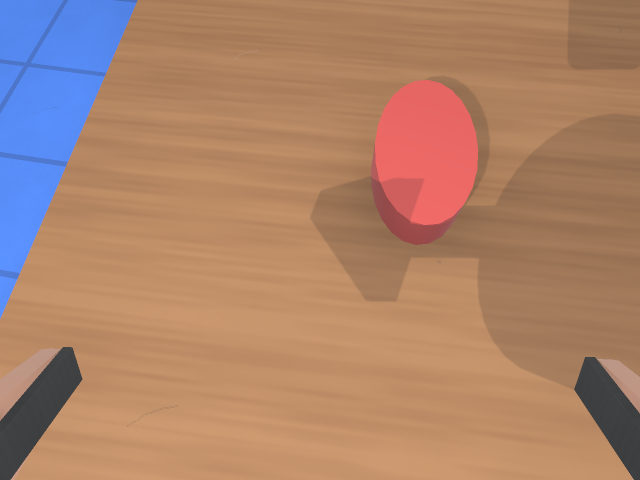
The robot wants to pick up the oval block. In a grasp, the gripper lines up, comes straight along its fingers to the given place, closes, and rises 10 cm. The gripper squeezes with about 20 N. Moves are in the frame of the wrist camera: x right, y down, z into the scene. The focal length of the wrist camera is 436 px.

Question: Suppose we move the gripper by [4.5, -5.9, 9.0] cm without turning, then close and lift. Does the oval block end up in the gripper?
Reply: No
